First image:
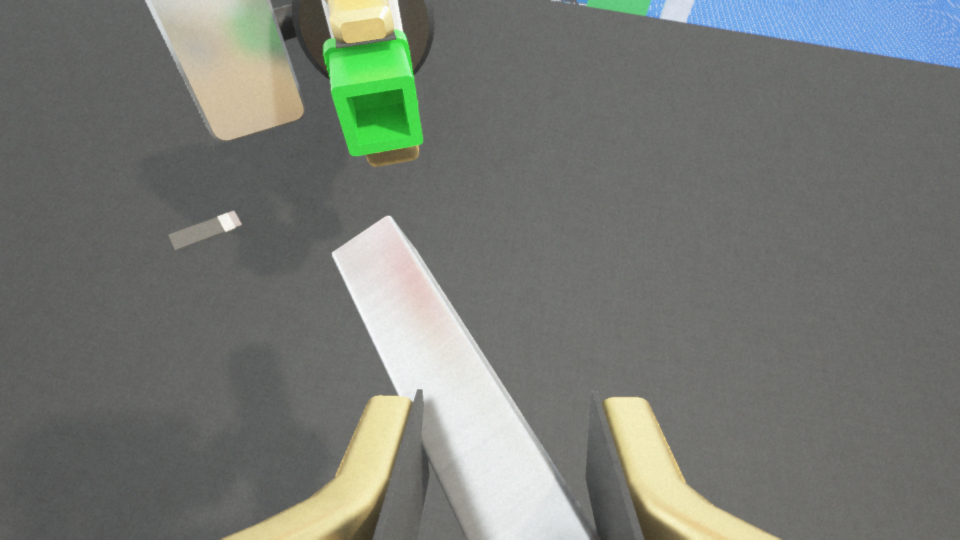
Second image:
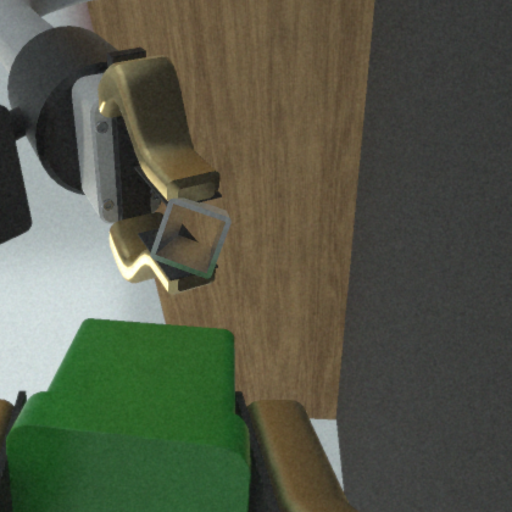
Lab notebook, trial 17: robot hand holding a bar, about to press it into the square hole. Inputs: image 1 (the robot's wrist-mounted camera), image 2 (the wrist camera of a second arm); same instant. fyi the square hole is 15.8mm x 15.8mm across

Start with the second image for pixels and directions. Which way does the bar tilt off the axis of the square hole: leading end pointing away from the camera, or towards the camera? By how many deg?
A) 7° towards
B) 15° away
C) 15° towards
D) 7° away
C
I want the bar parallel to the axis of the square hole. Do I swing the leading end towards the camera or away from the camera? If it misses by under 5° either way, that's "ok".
Away
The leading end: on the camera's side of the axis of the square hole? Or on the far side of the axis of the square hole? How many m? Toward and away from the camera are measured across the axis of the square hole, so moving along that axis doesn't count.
Camera's side, 0.0064 m
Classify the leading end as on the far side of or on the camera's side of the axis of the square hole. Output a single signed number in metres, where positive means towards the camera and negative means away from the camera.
+0.0064
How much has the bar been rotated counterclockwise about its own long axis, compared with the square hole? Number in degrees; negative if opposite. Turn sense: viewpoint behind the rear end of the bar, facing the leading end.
+17
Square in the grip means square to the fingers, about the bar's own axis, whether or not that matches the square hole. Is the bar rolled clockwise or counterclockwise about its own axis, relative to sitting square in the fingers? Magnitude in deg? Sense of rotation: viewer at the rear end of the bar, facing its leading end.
Counterclockwise, 17°
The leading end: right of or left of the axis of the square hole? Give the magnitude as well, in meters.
Right, 0.0005 m
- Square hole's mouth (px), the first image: [380, 118]
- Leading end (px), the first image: [376, 253]
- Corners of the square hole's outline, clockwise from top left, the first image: [345, 97], [402, 88], [411, 136], [359, 145]
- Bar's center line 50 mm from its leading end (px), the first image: [485, 447]
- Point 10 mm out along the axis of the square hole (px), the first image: [383, 137]
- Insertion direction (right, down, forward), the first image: [-0.23, -0.74, 0.64]
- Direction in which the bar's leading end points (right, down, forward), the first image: [-0.48, -0.65, 0.59]
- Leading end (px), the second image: [190, 238]
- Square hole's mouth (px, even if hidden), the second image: [155, 389]
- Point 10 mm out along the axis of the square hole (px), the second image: [162, 355]
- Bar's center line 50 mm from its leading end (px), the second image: [198, 227]
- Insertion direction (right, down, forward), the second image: [-0.20, 0.34, -0.92]
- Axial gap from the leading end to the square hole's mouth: 0.0520 m
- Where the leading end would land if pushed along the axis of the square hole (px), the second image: [165, 355]
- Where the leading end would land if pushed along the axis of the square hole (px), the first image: [360, 126]
